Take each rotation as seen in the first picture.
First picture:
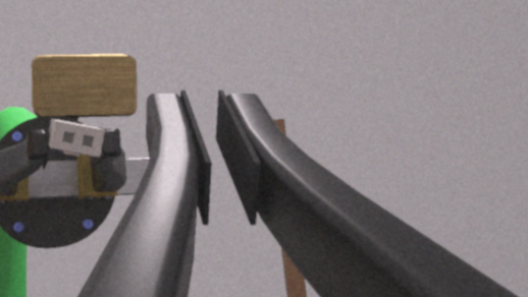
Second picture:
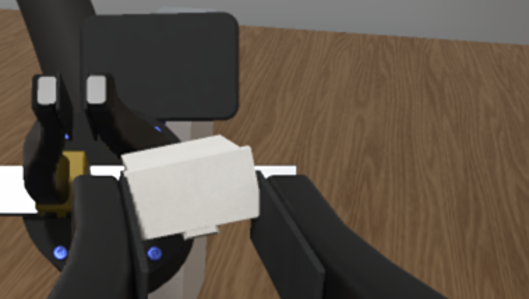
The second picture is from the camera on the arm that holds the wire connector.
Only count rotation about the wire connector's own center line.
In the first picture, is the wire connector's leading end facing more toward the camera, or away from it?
Toward

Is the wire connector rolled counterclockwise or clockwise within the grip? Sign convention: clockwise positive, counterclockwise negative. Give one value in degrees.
12

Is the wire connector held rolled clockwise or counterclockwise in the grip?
Clockwise
